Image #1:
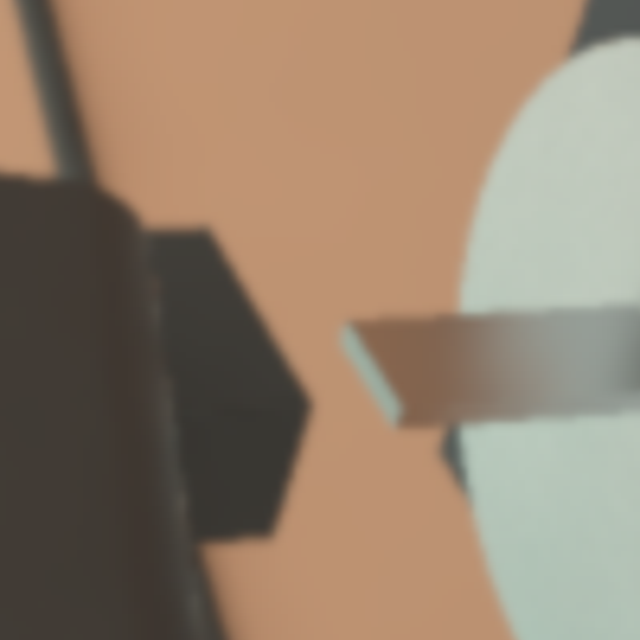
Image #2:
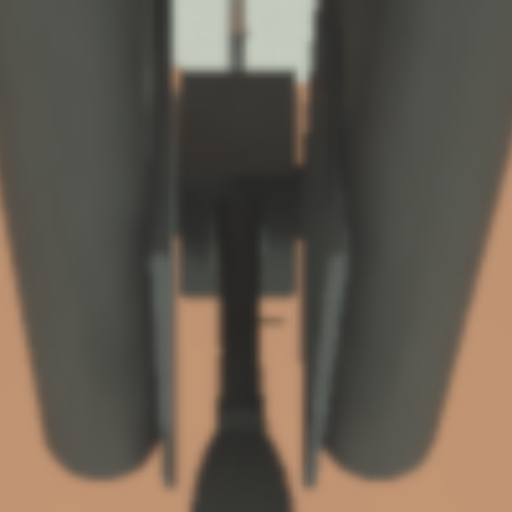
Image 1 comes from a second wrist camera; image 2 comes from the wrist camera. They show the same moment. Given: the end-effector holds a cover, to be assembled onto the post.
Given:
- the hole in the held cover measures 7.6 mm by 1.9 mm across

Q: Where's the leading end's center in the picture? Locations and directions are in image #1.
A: [242, 379]
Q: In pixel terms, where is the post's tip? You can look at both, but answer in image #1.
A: [369, 374]
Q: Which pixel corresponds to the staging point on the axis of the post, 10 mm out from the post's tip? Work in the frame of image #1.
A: [193, 385]
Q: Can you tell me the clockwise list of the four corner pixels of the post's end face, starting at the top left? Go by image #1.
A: [346, 320], [401, 408], [394, 430], [339, 341]
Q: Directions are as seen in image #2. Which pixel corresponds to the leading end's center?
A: [236, 131]
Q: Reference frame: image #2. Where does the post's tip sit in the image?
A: [237, 64]
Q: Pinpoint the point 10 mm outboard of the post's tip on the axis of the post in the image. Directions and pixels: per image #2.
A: [238, 155]
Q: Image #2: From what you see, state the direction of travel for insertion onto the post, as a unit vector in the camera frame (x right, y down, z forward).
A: [0.00, -0.78, 0.62]
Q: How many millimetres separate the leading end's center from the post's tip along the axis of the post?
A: 7.2 mm
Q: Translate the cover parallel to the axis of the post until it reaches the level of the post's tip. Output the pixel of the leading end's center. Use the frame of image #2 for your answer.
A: [236, 65]
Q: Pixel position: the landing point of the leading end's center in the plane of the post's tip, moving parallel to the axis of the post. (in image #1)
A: [369, 371]
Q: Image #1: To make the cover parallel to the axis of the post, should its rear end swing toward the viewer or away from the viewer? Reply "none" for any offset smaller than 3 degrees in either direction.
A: none
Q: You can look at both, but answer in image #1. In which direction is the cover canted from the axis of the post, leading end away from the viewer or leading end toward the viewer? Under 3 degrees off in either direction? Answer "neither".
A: neither
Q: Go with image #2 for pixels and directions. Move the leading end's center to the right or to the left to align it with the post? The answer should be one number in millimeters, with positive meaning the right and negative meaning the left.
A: 0.1
